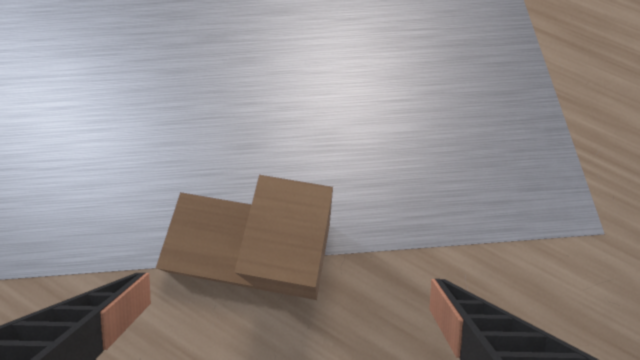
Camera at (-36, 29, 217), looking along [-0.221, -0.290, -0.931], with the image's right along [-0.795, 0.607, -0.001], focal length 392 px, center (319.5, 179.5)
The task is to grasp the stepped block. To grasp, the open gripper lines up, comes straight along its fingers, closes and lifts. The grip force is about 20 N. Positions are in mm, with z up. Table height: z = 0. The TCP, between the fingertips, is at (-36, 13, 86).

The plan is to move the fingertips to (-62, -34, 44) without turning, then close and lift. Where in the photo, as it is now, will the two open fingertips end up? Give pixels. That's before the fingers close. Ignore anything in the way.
(188, 181) and (379, 184)

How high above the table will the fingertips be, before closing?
44 mm

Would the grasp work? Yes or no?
Yes

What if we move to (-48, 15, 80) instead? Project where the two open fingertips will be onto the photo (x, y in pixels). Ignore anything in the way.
(192, 273) and (456, 279)

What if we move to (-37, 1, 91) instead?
(129, 253) and (409, 258)

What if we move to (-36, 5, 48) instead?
(177, 282) and (392, 286)

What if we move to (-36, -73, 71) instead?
(66, 124) and (279, 128)

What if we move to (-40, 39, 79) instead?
(211, 347) and (491, 354)

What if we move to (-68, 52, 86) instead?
(302, 324) and (591, 331)

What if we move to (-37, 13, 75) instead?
(166, 289) and (425, 295)
